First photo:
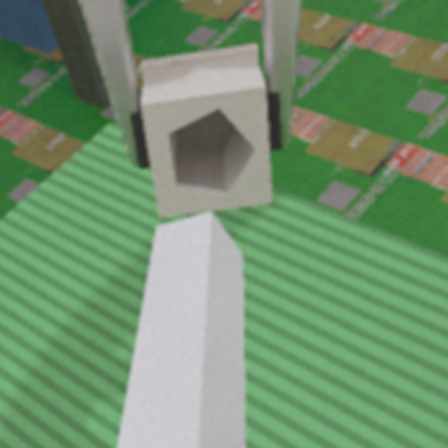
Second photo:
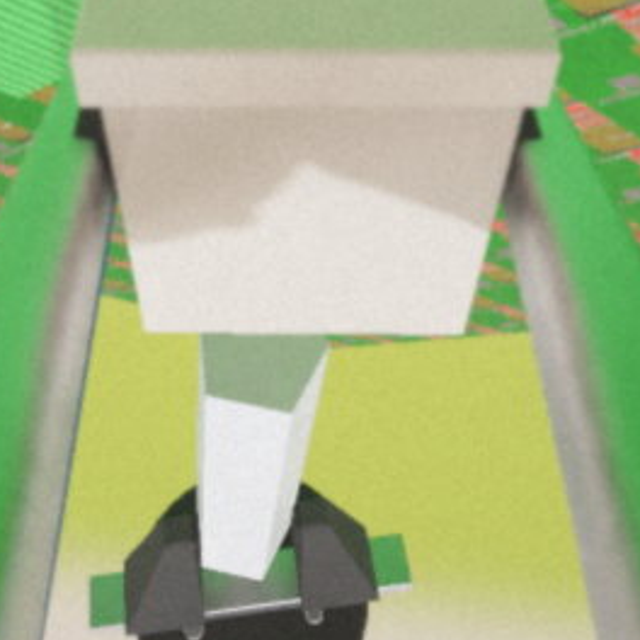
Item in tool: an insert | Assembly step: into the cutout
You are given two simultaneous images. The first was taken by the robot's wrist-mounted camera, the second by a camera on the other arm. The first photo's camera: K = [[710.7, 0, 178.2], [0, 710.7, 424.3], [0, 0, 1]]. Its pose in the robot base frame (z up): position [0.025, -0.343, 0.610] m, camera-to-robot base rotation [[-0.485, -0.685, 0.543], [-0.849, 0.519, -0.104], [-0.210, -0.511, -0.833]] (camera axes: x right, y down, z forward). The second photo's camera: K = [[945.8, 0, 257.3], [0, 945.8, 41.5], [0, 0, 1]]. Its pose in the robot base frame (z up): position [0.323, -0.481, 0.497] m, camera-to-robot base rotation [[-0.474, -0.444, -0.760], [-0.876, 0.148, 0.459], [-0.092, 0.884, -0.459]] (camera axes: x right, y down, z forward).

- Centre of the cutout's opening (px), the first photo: (209, 155)
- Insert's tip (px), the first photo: (195, 253)
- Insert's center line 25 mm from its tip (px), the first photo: (191, 301)
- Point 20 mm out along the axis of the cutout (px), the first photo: (211, 178)
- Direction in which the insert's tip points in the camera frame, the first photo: [0.06, -0.67, 0.74]
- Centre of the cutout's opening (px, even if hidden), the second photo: (300, 207)
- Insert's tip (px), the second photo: (260, 349)
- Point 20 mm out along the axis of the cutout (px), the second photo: (298, 285)
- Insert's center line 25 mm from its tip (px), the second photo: (253, 405)
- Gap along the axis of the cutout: 0.054 m
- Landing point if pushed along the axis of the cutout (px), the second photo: (254, 164)
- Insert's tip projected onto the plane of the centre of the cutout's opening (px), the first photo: (192, 180)
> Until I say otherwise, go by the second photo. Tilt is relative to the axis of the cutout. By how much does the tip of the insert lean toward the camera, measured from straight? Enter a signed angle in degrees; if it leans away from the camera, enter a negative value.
2°
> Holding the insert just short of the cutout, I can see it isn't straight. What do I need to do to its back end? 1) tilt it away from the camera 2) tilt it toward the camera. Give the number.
2
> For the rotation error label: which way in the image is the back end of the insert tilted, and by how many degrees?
Left, 4°
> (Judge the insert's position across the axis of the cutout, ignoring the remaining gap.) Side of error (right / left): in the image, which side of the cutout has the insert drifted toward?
Left
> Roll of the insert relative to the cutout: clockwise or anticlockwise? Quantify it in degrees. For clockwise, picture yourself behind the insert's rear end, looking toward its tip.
8° clockwise
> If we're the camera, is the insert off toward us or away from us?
away from us
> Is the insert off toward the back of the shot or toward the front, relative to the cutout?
Toward the back
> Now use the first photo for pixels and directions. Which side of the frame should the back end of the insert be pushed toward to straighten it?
Right
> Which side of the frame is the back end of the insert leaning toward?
Left
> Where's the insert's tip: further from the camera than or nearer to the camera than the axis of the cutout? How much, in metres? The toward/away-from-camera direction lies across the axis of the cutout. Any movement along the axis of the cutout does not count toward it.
0.008 m further
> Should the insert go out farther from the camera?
No
